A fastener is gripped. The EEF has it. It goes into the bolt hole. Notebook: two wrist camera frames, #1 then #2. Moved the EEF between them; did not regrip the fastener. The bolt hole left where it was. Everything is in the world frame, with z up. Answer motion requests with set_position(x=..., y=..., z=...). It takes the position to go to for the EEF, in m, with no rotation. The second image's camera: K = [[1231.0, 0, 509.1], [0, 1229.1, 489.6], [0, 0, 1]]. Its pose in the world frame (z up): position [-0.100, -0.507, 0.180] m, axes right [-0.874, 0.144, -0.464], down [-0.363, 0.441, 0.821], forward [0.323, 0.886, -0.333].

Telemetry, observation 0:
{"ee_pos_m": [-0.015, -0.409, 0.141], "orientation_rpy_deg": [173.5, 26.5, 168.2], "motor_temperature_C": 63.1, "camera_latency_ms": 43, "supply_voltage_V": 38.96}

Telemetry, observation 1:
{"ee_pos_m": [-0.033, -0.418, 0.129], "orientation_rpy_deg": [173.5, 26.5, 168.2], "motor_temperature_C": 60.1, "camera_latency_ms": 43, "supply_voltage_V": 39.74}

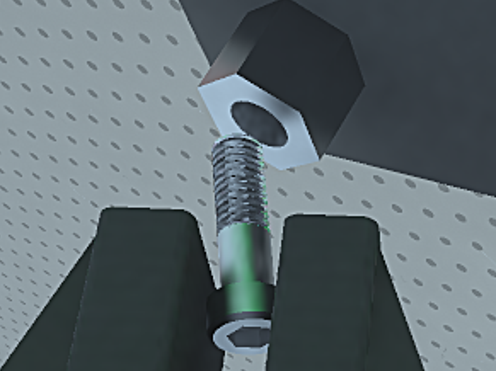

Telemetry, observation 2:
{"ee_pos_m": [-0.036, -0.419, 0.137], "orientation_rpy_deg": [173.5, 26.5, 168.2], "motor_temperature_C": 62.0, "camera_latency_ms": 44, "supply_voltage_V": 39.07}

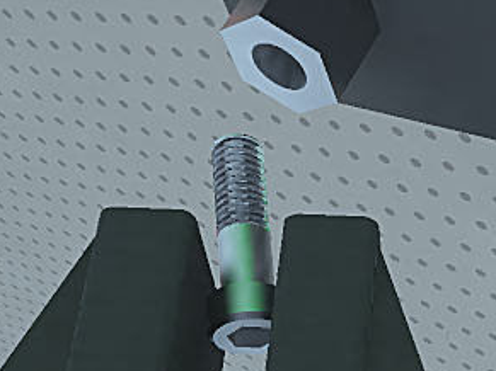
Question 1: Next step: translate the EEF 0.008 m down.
set_position(x=-0.036, y=-0.419, z=0.129)
